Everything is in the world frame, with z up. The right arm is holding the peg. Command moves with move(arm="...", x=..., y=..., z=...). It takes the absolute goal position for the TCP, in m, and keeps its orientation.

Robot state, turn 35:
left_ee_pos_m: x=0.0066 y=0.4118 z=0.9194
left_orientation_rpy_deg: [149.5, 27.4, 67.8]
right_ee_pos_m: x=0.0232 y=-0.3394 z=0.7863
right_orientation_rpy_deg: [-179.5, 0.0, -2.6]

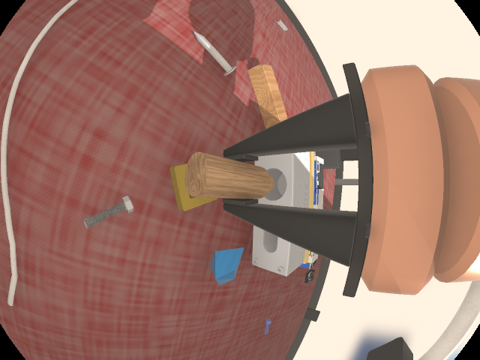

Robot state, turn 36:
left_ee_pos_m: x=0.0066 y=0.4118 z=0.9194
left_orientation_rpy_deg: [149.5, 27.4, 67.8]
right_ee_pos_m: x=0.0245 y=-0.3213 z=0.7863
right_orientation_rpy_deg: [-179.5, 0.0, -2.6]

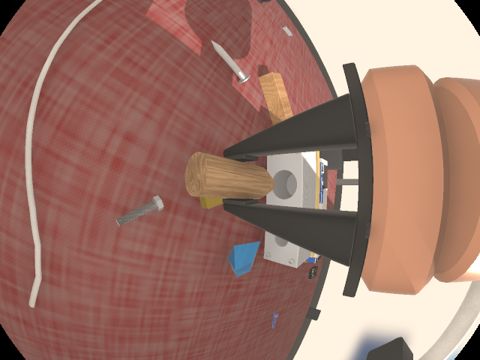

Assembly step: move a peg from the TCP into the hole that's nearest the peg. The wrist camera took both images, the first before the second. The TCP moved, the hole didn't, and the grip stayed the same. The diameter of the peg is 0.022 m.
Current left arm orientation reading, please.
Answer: [149.5, 27.4, 67.8]

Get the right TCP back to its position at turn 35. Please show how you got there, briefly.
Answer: Now at x=0.0245 y=-0.3213 z=0.7863
Move by x=-0.0013 y=-0.0181 z=0.0000
x: 0.0245 - 0.0013 = 0.0232
y: -0.3213 - 0.0181 = -0.3394
z: 0.7863 + 0.0000 = 0.7863
Answer: move(arm="right", x=0.0232, y=-0.3394, z=0.7863)

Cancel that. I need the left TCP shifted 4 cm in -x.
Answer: move(arm="left", x=-0.0334, y=0.4118, z=0.9194)
